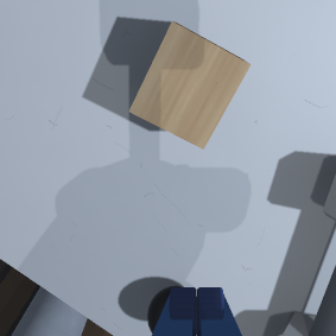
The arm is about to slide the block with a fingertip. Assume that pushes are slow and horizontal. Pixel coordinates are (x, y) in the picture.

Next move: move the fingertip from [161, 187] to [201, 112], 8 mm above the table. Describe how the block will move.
It slides, and turns counterclockwise by about 25° (seen from above).
